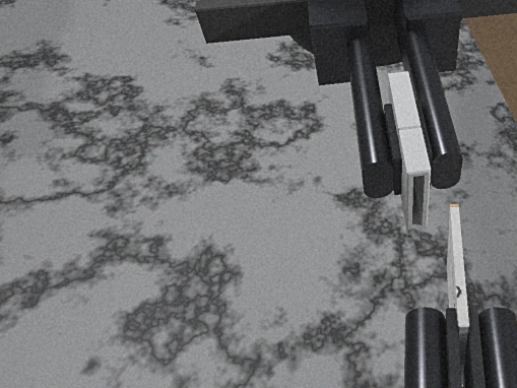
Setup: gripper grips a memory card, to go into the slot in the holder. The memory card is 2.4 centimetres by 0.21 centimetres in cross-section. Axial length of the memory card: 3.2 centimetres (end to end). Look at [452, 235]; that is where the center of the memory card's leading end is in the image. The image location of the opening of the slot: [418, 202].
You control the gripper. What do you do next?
Tilt the memory card's tail end 8° right and 12° to the far side, pivoting on its leading end. Move the memory card 6.9 mm left and 5.2 mm to the near side. Then guide it straight in.
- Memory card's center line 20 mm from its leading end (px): [457, 306]
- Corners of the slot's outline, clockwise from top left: [413, 176], [424, 175], [422, 225], [412, 226]
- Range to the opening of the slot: 14.7 cm
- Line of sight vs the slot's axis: 59°
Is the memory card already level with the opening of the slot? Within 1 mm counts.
No
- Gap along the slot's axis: 8.6 mm
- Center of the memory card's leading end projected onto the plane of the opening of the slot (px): [445, 206]
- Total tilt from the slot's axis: 15°
